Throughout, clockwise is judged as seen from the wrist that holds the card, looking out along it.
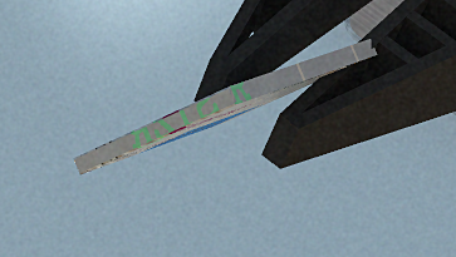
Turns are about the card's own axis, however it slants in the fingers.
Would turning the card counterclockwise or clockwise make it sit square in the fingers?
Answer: Clockwise
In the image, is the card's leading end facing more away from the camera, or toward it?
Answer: Toward
